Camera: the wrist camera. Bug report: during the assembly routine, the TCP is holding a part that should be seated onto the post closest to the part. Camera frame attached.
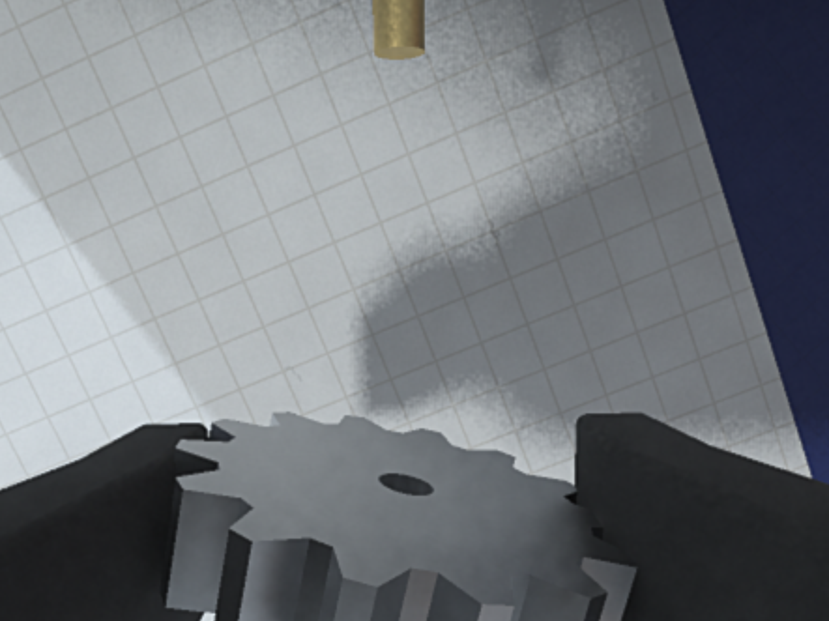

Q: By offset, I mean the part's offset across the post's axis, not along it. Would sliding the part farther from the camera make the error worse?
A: No

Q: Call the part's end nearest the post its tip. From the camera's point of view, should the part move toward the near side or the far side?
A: Toward the far side.

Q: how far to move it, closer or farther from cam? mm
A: farther, 3.6 mm

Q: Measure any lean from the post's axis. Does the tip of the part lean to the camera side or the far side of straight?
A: It leans to the camera side, by 2°.

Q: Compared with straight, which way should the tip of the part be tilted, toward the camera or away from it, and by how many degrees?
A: Away from the camera, 2°

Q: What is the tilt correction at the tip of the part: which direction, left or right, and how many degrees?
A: Left, 13°

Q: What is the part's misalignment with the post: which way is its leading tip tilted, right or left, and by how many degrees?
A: Right, 13 degrees
